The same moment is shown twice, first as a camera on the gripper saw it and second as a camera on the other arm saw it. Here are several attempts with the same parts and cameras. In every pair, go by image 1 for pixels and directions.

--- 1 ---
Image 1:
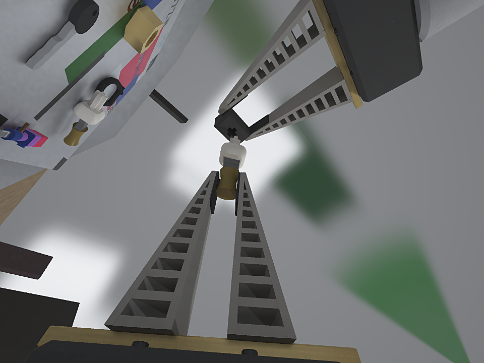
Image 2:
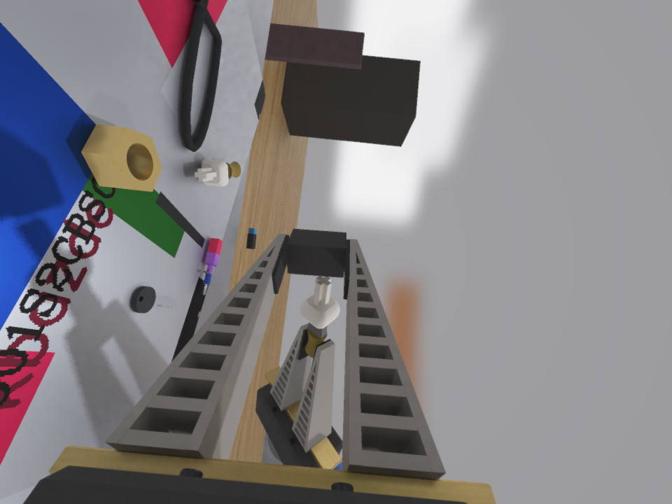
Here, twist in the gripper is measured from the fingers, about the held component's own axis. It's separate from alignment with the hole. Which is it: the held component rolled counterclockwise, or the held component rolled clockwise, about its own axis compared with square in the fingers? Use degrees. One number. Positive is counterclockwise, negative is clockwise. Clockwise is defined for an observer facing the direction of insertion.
-11
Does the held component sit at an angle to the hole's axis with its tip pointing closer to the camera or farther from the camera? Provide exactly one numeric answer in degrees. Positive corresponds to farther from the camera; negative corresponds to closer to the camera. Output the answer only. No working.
0
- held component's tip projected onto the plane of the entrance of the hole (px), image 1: x=234, y=135
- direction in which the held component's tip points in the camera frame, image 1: [0.07, -0.71, 0.70]

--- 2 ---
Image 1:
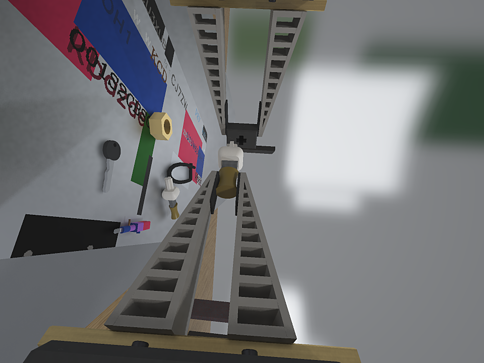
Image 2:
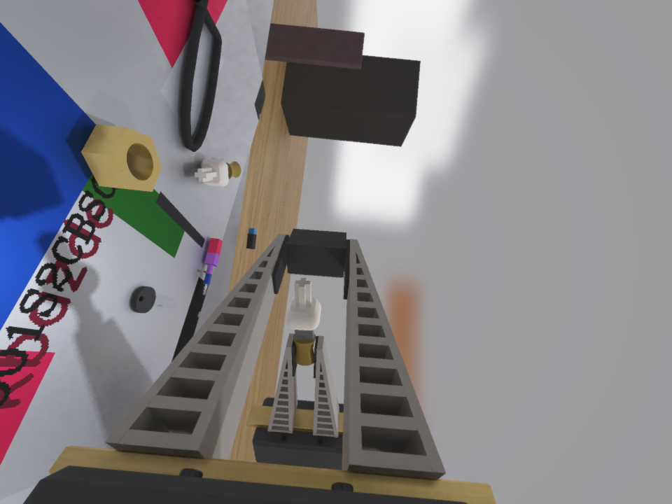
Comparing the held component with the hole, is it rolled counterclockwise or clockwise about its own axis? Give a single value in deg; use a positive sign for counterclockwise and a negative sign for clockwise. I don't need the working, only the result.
0
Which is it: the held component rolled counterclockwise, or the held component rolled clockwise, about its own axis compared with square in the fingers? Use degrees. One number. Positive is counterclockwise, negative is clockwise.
0
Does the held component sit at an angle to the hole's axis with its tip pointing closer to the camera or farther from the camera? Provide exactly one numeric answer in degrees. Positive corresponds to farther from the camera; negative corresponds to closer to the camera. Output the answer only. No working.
0
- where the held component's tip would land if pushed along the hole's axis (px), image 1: x=233, y=140
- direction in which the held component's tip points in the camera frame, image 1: [0.03, -0.63, 0.78]
